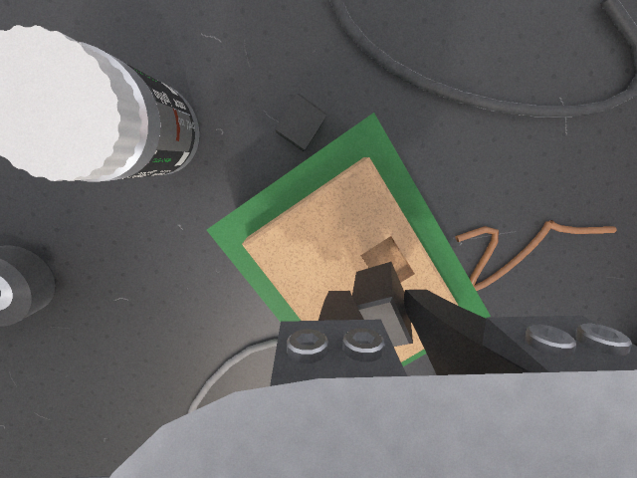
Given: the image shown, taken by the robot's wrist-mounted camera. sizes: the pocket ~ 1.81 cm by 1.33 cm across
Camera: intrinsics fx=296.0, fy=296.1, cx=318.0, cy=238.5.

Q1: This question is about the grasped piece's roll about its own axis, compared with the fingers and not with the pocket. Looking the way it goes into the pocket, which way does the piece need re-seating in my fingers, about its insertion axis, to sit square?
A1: Clockwise

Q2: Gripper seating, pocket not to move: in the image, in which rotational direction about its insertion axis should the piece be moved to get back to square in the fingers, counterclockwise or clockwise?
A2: Clockwise

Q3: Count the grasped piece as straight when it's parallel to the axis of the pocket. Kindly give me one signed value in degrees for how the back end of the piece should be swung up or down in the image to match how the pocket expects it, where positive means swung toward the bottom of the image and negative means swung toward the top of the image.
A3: -11°

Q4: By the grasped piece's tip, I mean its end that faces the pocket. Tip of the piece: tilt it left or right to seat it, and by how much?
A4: Left by 14°

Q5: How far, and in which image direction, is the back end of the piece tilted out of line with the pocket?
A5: 14° to the left

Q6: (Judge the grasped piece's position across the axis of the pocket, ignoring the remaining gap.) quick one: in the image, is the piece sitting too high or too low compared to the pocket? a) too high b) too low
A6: b

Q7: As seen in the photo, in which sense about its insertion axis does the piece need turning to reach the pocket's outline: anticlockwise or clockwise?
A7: anticlockwise

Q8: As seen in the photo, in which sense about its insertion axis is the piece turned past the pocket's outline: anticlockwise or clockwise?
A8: clockwise

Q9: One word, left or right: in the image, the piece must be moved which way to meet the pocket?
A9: right

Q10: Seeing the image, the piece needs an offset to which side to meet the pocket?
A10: The right
